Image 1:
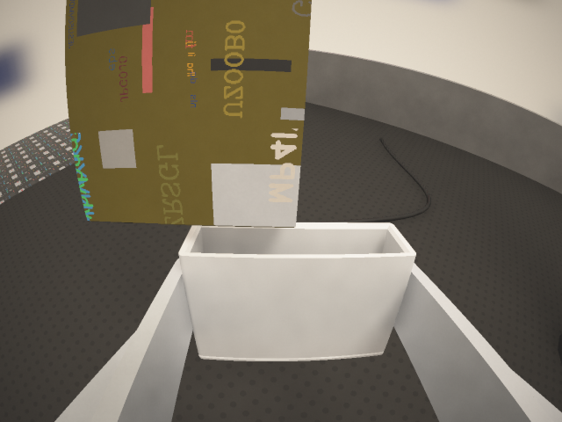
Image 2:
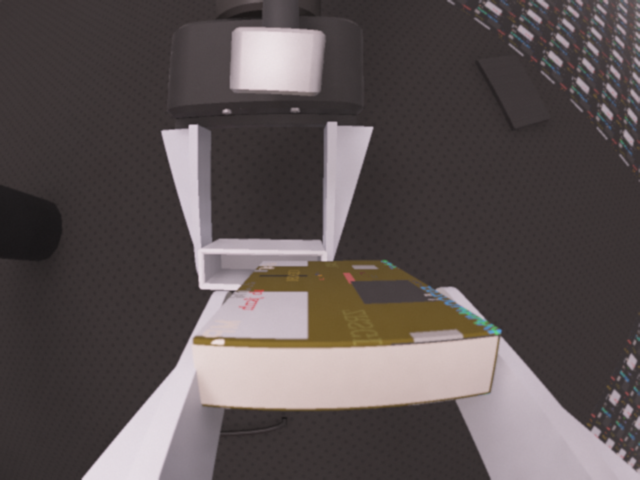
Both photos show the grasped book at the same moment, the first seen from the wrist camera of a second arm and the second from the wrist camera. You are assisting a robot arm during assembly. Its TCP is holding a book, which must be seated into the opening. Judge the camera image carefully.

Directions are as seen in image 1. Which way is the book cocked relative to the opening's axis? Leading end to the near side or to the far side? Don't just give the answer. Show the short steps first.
If it were straight, the book would be seen about 66° from end-on
It's seen about 64° from end-on
Its rear end leans 66 - 64 = 2° to the near side, so its leading end points to the far side
=> Far side

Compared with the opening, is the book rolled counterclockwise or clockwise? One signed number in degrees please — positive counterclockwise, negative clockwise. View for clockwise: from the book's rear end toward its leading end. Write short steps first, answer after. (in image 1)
Across its leading end, its midline runs from [99, 211] to [292, 216]
Matched to the opening, that would run from [100, 210] to [292, 216]
So it's rolled about 1° counterclockwise
=> 1

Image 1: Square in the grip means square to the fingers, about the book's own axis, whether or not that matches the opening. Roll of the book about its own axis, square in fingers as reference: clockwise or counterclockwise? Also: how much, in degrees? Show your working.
Across its leading end, its midline runs from [99, 211] to [292, 216]
Square in the fingers, that would run from [99, 211] to [292, 215]
So it's rolled about 0°
=> 0°

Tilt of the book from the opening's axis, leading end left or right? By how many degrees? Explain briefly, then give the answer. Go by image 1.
Leading end at [188, 213]
50 mm back along its center line: [182, 29]
If it were straight, that would be at [181, 30]
The difference has a component of 3.0 px right
At about 3.92 px/mm, that's 3.0 / 3.92 = 0.8 mm
Its rear end leans asin(0.8 / 50) = 1° that way, so its leading end points left
=> 1° left

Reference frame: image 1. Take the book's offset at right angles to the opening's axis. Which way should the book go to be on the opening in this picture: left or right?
right

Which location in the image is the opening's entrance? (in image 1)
[299, 238]

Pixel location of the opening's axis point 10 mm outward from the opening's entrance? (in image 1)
[301, 206]

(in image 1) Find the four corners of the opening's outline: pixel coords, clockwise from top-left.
[200, 224], [387, 226], [406, 250], [189, 250]

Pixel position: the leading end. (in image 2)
[325, 275]

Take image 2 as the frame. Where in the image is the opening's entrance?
[261, 270]

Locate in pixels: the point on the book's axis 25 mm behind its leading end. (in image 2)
[328, 286]

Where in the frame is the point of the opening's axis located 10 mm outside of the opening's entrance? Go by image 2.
[258, 275]

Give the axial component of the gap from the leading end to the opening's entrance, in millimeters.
7.2

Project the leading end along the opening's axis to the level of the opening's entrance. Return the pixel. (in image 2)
[324, 272]

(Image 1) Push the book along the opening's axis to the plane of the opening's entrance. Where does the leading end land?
[190, 235]

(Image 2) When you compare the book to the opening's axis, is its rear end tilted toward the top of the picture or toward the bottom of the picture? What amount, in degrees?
3° up

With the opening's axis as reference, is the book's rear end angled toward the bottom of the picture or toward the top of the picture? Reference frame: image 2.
Up
